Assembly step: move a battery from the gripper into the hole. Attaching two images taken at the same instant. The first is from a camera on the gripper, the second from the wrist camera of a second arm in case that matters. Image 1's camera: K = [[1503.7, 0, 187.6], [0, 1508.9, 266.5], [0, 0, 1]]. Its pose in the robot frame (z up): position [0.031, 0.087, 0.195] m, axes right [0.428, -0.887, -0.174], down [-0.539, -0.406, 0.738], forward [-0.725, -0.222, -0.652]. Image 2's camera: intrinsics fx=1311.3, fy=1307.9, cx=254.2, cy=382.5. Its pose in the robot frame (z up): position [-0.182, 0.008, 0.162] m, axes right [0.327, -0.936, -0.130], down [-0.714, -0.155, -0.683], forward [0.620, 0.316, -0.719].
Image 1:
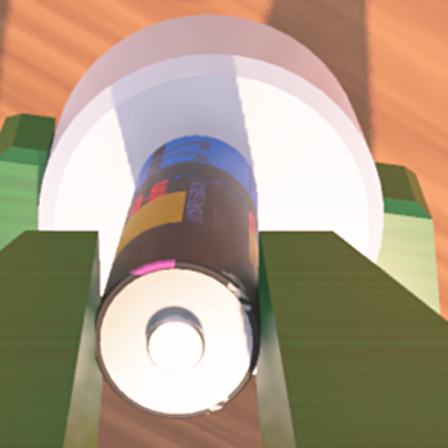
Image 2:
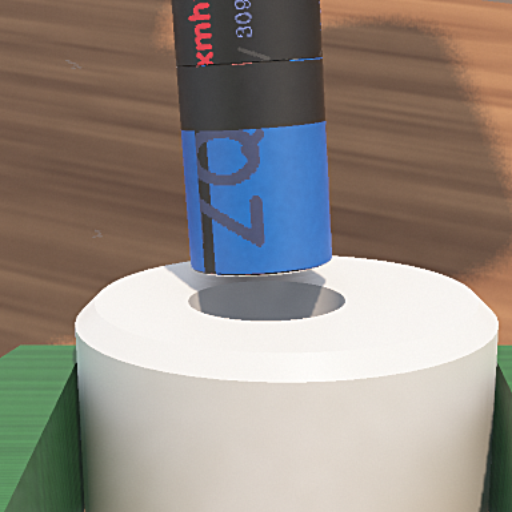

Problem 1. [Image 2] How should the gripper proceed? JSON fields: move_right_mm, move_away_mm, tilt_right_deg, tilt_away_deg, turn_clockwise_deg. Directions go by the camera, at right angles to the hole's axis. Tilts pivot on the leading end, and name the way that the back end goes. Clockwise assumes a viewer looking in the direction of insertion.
{"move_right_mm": 0.5, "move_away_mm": -5.8, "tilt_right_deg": 3, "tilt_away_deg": -4, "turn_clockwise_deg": 0}
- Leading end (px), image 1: (196, 194)
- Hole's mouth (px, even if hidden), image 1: (194, 235)
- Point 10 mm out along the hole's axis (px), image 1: (195, 266)
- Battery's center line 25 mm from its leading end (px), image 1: (188, 256)
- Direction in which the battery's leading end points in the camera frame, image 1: [0.04, -0.29, 0.96]
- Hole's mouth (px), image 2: (266, 299)
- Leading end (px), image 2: (261, 265)
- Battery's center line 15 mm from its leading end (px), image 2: (252, 114)
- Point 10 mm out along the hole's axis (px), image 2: (266, 198)
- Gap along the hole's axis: 2.1 mm
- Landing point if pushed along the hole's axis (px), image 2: (261, 285)
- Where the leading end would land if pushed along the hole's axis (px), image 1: (196, 189)
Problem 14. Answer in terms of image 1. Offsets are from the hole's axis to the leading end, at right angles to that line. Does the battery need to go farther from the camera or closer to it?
Farther from the camera, by 5.8 mm.
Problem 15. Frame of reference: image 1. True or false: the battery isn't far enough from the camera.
True
